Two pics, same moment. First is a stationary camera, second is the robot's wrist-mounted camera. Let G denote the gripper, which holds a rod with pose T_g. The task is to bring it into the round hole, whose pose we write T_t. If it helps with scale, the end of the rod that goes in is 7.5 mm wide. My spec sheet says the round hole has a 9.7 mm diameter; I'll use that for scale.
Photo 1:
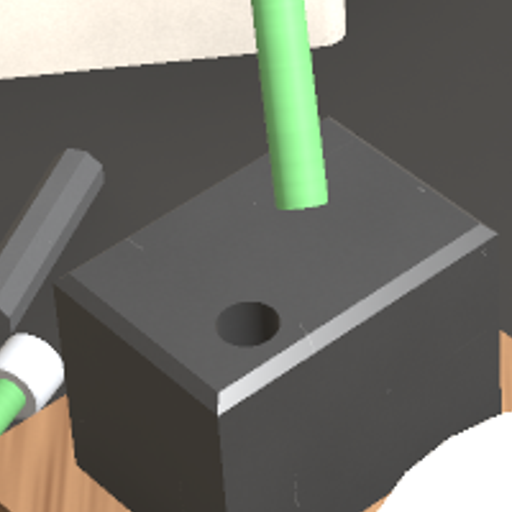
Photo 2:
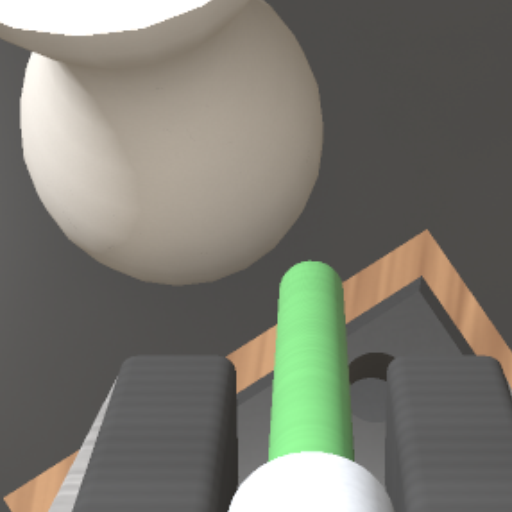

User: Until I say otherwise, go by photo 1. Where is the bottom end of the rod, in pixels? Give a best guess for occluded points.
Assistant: (302, 204)
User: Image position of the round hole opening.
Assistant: (247, 324)
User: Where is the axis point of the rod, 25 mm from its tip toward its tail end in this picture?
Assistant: (281, 30)
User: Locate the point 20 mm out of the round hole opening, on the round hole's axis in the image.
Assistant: (239, 222)
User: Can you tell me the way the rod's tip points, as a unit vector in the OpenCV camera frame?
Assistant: [0.12, 0.99, 0.05]
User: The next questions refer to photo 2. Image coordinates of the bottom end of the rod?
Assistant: (311, 291)
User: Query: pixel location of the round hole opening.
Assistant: (376, 387)
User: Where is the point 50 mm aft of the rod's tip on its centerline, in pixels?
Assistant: (311, 476)
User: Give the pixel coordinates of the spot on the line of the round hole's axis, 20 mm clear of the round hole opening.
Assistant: (383, 356)
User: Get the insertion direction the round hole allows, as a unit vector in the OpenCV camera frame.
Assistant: [0.00, 0.16, 0.99]
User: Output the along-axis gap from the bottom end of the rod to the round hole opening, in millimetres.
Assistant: 27.4 mm
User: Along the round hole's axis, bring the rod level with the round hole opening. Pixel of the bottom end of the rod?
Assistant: (312, 342)
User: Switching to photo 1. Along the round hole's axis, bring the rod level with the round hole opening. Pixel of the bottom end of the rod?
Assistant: (311, 344)
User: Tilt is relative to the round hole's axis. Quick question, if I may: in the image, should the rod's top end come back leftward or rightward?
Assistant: It should come back 3° rightward.
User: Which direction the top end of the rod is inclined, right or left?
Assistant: It is inclined to the left.
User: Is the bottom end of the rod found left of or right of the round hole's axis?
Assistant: right
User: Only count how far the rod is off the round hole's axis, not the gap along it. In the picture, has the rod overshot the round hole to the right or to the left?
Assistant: It has overshot to the right.
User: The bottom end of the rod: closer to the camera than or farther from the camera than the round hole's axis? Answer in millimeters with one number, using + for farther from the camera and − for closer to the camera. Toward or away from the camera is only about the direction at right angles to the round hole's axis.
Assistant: -5.4
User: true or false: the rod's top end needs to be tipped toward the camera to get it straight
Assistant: true
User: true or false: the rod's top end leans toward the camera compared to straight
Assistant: false
